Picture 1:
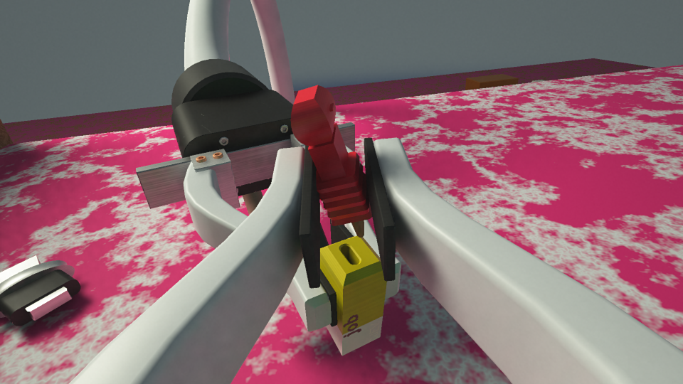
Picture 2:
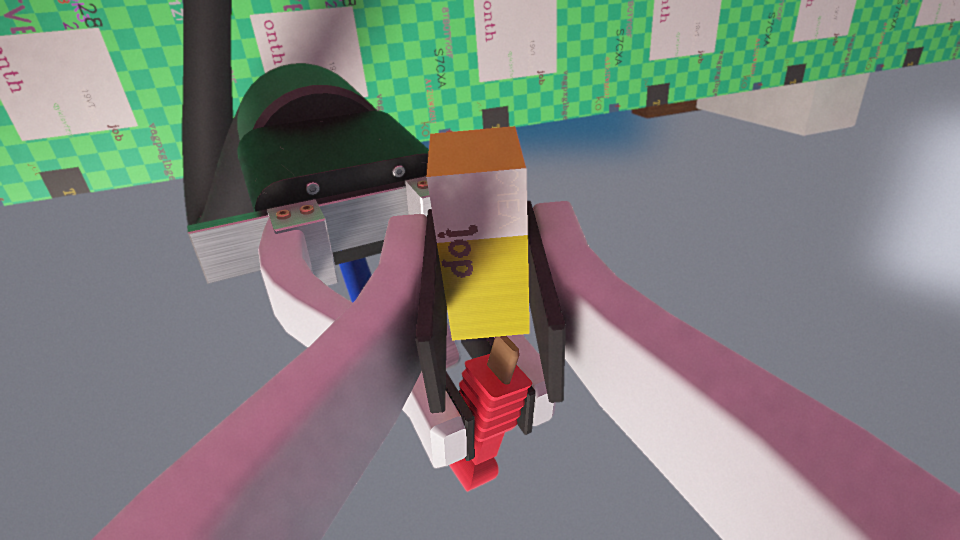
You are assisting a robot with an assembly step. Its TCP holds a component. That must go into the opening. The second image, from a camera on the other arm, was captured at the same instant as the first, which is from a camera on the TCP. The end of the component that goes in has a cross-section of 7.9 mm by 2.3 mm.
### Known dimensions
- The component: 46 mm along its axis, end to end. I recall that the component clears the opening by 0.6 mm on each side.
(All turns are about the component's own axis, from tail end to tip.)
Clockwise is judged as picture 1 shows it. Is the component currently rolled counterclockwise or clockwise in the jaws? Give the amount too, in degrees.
clockwise, 7 deg

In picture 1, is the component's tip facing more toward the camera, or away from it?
away

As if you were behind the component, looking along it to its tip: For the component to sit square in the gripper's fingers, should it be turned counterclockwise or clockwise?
counterclockwise

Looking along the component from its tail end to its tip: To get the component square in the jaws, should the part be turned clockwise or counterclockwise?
counterclockwise
